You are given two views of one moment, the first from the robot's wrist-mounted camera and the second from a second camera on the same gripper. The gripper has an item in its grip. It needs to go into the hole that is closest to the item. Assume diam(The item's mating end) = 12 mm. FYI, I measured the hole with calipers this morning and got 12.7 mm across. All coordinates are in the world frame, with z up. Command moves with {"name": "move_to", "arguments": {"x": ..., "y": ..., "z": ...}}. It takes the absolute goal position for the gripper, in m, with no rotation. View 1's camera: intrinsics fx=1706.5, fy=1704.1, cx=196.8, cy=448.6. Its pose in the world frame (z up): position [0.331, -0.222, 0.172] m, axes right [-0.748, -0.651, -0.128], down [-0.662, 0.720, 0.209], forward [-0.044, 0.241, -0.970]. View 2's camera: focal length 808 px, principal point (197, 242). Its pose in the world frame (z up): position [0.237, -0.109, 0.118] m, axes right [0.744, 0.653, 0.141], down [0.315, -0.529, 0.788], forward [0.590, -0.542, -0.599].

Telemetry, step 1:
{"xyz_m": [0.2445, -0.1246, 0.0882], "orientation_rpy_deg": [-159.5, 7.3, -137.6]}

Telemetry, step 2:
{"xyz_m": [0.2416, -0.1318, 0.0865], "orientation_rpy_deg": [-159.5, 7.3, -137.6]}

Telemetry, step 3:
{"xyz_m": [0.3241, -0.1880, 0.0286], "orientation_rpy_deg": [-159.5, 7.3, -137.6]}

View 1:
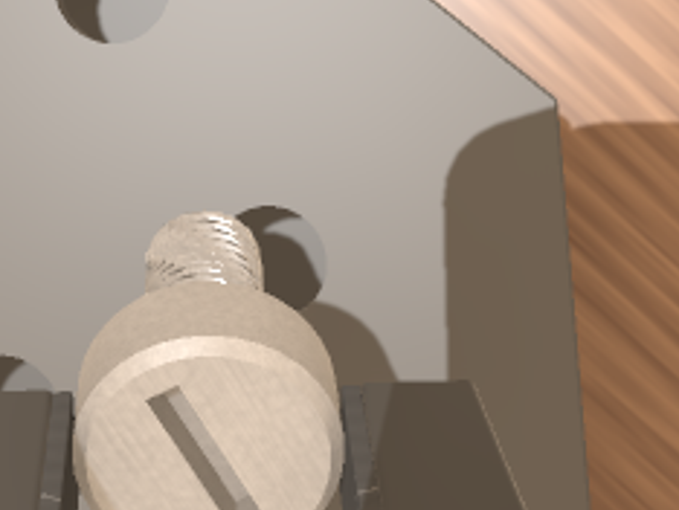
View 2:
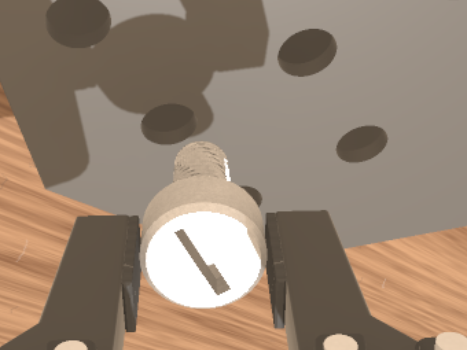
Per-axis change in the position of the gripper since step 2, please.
[0.0825, -0.0562, -0.0579]
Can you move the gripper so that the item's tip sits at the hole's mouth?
{"name": "move_to", "arguments": {"x": 0.3189, "y": -0.1906, "z": 0.0171}}
